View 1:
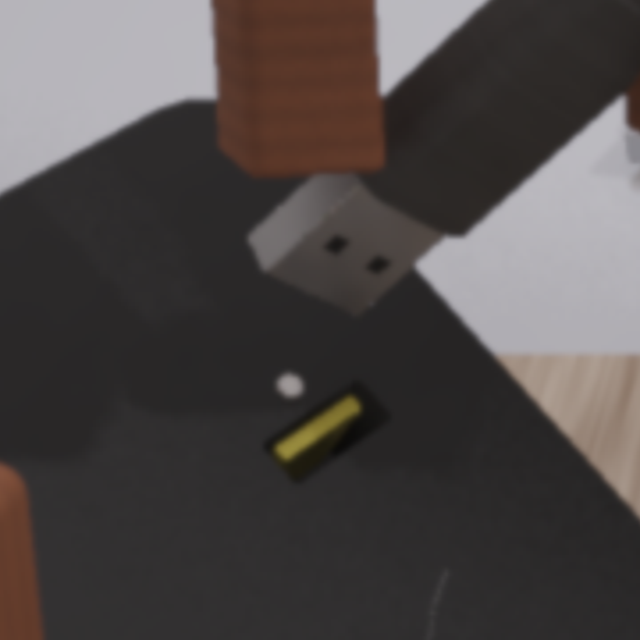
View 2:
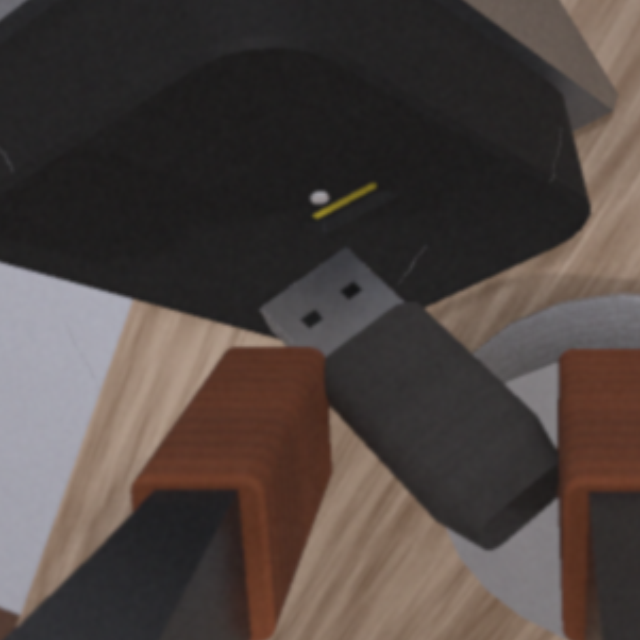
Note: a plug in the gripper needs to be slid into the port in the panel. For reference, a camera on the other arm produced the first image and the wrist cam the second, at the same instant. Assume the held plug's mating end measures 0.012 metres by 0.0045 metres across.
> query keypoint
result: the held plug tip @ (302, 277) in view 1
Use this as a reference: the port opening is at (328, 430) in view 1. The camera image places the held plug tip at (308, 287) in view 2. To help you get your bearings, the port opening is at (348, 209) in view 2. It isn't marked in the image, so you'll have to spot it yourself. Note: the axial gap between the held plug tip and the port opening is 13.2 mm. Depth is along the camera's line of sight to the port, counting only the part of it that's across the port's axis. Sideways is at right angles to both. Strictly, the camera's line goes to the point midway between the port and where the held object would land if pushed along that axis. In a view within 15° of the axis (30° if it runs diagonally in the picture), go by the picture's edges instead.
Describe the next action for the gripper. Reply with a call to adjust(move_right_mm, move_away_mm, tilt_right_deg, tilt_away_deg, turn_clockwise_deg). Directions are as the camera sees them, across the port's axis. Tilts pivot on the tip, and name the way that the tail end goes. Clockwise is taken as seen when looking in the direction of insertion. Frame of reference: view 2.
adjust(6.0, 7.5, -28, 20, -32)
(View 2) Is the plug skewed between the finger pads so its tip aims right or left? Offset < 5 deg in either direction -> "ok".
left
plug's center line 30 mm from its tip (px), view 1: (552, 51)
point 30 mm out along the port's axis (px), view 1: (447, 261)
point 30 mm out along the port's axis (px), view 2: (386, 439)
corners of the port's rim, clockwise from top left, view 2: (297, 223), (374, 182), (400, 194), (324, 234)
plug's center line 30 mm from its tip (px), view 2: (474, 455)
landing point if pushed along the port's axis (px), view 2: (293, 185)
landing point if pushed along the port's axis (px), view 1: (256, 351)
